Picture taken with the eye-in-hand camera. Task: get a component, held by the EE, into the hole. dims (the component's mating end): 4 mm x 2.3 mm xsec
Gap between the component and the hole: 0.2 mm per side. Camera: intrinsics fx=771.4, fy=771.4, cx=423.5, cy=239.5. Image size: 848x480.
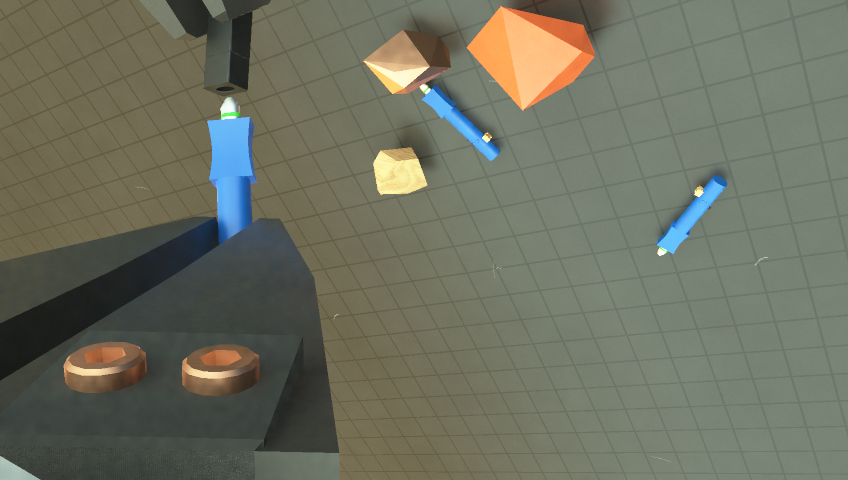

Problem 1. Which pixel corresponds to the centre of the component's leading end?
[230, 98]
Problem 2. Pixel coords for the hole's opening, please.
[225, 89]
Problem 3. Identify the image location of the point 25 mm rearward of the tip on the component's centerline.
[235, 213]
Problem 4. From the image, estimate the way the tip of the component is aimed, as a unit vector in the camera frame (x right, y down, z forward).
[-0.10, -0.96, 0.25]
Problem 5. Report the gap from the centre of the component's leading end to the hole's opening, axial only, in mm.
2.6 mm
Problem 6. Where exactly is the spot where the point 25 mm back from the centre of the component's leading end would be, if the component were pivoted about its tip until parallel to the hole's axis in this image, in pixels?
[221, 217]
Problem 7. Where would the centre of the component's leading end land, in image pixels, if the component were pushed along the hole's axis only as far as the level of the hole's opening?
[230, 86]
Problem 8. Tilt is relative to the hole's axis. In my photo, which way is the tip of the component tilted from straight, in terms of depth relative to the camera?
Away from the camera
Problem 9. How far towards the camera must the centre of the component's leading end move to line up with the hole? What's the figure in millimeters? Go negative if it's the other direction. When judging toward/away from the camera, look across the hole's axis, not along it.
-2.1
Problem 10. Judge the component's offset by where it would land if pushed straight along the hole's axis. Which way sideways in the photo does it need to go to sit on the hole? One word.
left
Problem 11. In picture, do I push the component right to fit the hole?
No
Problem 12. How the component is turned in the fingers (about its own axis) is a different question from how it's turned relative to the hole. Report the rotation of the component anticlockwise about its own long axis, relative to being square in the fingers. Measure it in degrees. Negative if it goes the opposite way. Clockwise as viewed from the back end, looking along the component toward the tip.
0
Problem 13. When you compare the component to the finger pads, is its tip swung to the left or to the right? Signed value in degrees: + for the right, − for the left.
-7
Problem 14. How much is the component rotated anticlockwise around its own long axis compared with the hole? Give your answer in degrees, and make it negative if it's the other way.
-33
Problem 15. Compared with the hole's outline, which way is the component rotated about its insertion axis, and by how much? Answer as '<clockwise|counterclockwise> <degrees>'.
clockwise 33
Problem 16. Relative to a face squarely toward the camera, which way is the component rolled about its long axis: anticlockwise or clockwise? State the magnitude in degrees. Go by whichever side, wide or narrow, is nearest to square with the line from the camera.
Anticlockwise, 12 deg
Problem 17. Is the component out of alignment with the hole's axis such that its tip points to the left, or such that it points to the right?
Left
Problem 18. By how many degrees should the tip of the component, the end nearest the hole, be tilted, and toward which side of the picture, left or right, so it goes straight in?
6° to the right
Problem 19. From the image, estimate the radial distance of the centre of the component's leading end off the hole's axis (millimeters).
2.4 mm
